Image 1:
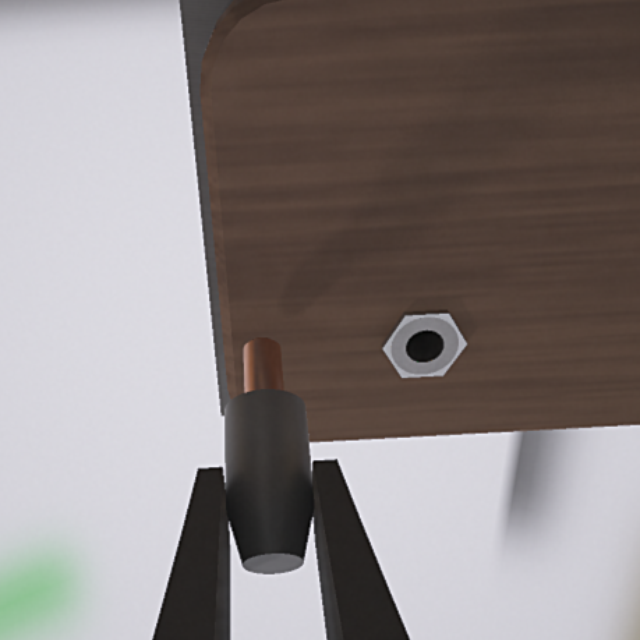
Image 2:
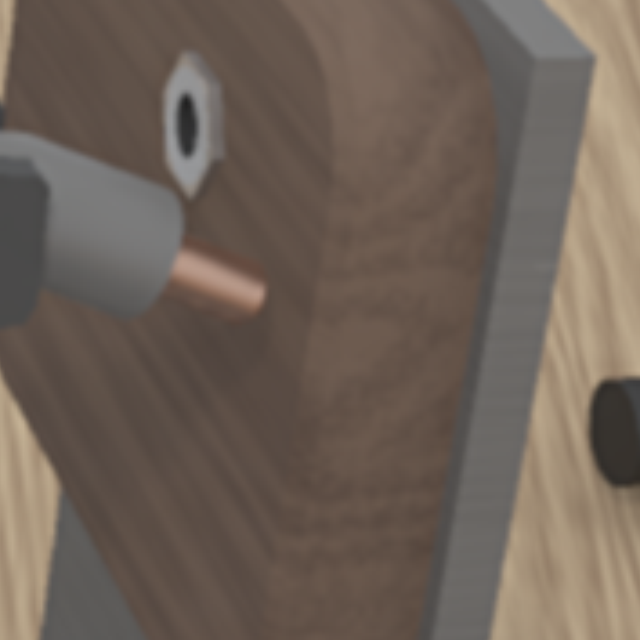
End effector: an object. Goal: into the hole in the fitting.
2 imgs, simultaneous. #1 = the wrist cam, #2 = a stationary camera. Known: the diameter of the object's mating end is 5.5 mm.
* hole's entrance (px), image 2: (187, 125)
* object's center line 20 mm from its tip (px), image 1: (268, 472)

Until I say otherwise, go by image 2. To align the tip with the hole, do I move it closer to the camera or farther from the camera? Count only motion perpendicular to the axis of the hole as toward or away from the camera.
farther
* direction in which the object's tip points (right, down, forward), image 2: [0.87, 0.36, 0.34]
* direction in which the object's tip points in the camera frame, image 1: [-0.05, -0.78, 0.63]
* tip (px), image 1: (261, 344)

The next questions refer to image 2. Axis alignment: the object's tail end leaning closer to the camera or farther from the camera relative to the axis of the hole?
closer

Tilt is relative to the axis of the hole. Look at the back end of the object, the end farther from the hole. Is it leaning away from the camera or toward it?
Toward it

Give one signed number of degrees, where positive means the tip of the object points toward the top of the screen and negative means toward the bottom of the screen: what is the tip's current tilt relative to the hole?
-20

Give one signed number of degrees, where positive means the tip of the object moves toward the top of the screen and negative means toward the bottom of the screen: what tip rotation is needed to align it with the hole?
20
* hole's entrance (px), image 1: (424, 346)
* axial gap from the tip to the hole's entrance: 2 mm
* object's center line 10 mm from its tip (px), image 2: (153, 257)
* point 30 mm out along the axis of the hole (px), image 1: (485, 488)
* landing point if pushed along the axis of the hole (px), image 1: (261, 337)
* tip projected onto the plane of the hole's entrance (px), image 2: (278, 295)
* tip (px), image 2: (254, 296)

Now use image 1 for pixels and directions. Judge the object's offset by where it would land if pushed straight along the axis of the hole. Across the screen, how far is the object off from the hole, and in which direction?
23 mm to the left

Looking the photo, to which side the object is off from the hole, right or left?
Left
